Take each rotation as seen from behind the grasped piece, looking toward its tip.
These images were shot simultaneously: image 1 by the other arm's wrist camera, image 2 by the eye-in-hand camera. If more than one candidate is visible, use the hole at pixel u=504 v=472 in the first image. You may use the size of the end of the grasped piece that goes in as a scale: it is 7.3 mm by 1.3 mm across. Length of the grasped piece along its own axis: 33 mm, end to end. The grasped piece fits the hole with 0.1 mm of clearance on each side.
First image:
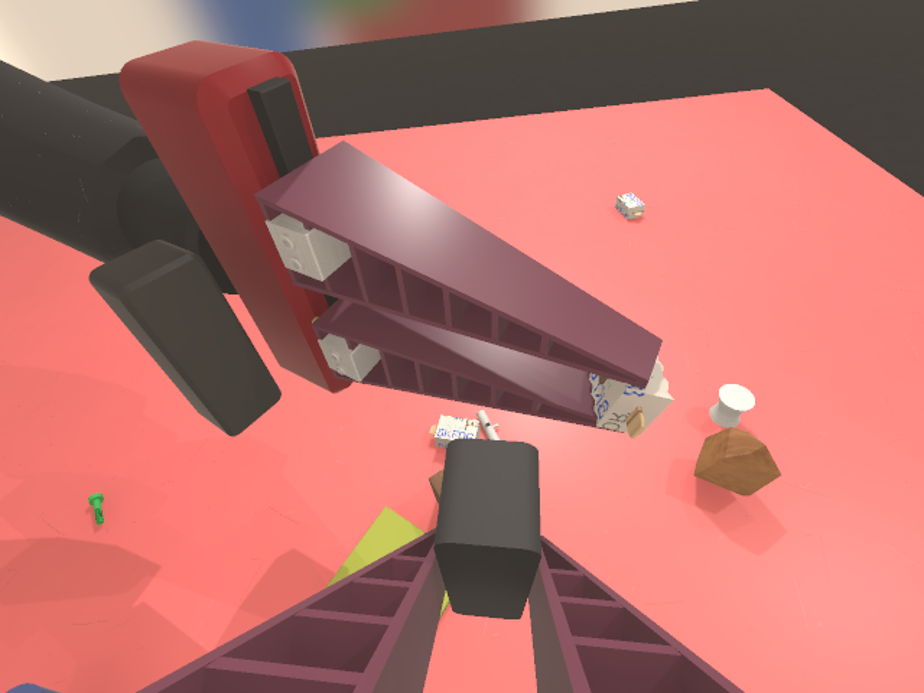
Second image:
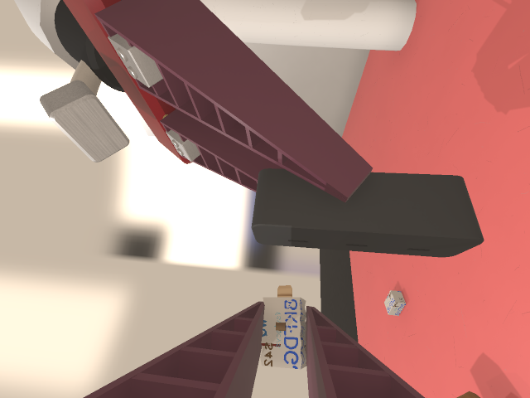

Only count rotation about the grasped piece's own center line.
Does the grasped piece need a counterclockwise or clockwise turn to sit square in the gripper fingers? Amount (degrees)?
14.5° clockwise
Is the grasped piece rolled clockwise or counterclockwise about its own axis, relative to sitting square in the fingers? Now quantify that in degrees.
14.5° counterclockwise
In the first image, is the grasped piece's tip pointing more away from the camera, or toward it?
Toward
